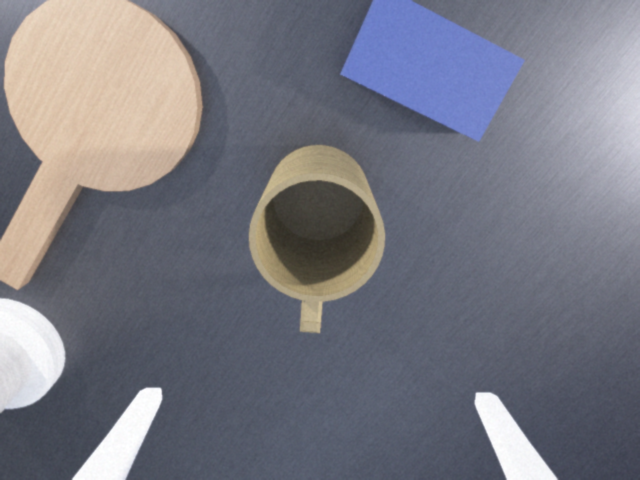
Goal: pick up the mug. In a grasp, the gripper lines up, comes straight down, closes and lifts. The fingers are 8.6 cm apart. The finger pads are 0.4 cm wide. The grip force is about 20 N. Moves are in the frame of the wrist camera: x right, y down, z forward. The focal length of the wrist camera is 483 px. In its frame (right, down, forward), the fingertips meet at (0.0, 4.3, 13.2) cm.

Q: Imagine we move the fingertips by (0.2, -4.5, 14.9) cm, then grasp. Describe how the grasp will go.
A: It's held firmly, and lifts cleanly.

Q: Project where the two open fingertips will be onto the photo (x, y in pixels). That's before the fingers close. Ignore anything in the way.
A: (248, 234) and (396, 236)

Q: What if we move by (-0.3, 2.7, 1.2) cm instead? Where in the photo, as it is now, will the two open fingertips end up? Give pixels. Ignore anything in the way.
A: (163, 469) and (451, 473)

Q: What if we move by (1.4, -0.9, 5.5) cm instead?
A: (244, 324) and (465, 327)

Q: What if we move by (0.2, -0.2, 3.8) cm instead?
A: (202, 352) and (446, 356)

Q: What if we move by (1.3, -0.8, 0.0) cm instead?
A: (207, 363) and (522, 368)

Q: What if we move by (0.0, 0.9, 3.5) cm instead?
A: (194, 389) and (443, 392)

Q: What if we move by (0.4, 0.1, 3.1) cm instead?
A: (202, 366) and (457, 370)
